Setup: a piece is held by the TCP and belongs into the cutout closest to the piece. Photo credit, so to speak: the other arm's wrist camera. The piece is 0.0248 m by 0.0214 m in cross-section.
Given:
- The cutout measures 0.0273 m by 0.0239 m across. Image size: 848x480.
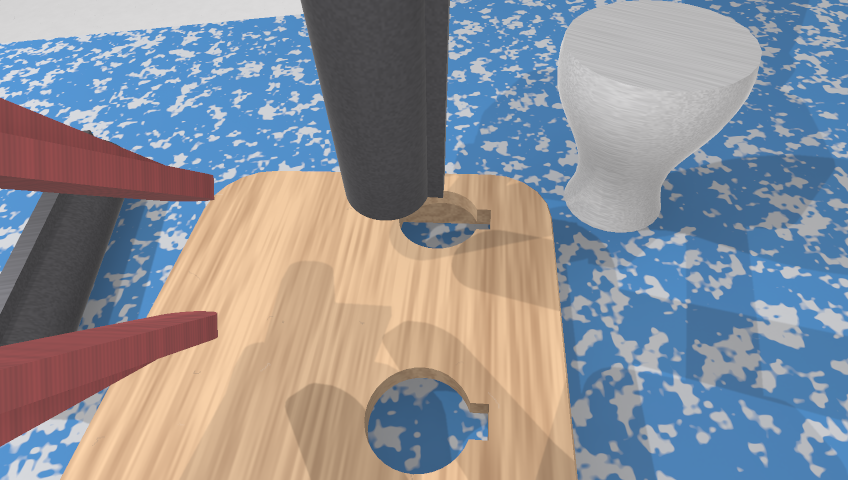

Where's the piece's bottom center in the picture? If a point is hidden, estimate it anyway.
(387, 185)
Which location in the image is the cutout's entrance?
(438, 218)
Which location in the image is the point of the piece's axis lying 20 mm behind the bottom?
(380, 127)
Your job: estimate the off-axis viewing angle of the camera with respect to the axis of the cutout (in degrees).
43.9°
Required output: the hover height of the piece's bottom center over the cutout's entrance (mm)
23.3 mm
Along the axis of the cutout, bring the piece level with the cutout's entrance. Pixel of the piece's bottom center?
(397, 246)
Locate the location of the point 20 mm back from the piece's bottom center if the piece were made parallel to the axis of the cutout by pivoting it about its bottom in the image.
(377, 119)
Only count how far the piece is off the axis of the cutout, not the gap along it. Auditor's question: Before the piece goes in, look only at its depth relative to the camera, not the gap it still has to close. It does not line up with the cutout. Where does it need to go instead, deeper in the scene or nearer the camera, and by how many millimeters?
Deeper in the scene, 9.5 mm
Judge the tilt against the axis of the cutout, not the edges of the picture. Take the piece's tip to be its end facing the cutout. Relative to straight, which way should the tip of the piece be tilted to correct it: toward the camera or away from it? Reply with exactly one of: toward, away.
toward
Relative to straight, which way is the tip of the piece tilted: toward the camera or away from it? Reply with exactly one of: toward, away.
away
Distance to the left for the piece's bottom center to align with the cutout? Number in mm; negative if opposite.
-13.0
